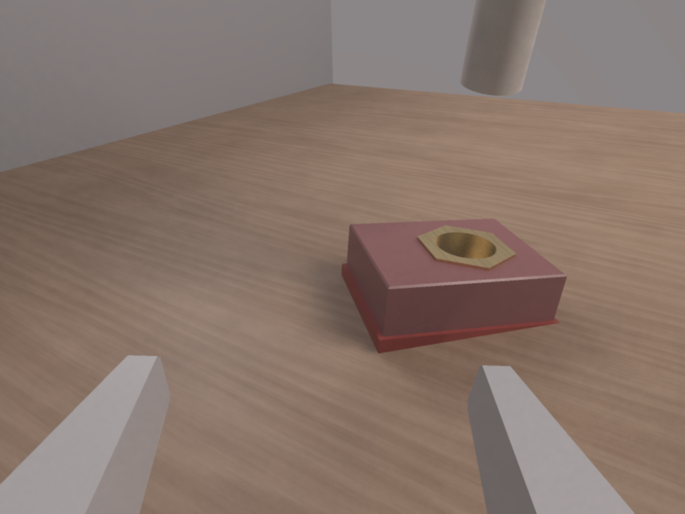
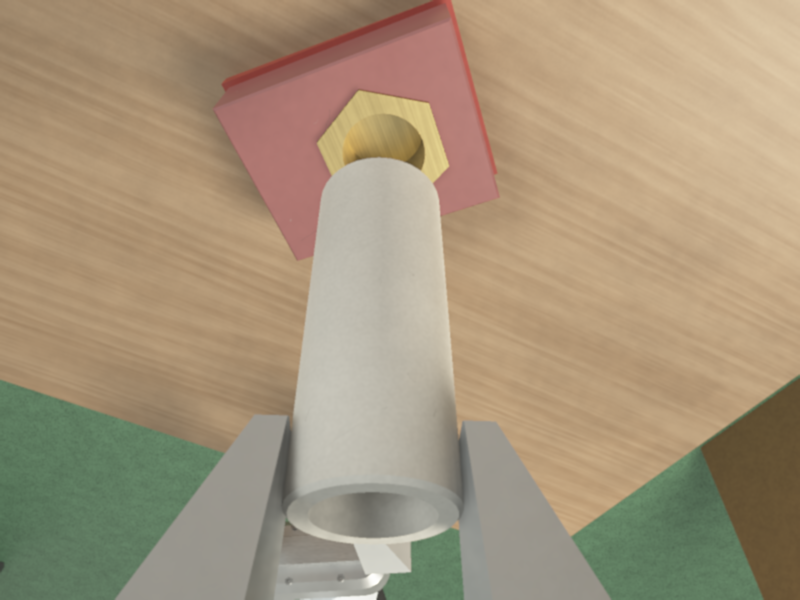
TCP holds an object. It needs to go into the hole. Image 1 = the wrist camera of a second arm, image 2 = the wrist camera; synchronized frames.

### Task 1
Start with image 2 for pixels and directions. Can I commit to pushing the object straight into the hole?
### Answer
No. Tilt the object's back end 12° toward the camera, pivoting on its tip. Move the object 0.021 m away from the camera. Then slide it straight in.
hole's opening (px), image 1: (465, 244)
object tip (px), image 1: (490, 84)
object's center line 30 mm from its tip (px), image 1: (504, 23)
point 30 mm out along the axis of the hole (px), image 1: (475, 195)
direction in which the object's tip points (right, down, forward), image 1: [-0.04, 0.77, 0.64]
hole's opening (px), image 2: (383, 154)
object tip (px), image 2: (380, 207)
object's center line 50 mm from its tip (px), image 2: (376, 357)
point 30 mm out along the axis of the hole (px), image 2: (382, 186)
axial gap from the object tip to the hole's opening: 0.086 m
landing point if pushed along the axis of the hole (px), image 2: (384, 105)
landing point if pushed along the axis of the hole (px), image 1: (463, 230)
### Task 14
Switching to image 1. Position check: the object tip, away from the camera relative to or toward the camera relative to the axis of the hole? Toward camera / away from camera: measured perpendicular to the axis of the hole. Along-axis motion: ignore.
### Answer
away
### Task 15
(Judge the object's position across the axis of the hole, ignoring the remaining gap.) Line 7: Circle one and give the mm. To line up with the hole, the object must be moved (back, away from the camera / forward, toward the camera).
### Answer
Forward, toward the camera, 20 mm
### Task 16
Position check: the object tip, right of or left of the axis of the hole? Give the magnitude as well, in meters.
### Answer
left, 0.003 m
